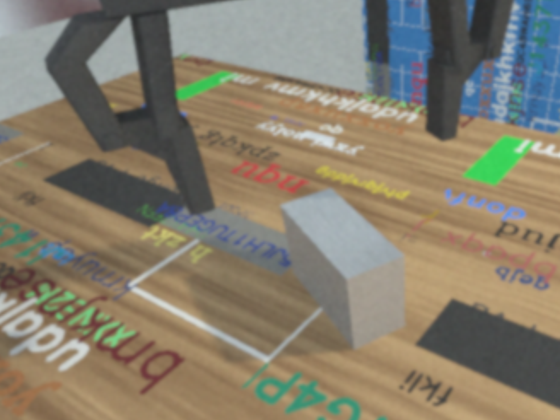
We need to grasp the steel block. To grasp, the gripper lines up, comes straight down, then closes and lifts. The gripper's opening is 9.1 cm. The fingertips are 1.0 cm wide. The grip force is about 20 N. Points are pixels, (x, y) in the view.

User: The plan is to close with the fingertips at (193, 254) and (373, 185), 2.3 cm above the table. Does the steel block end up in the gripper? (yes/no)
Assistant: no
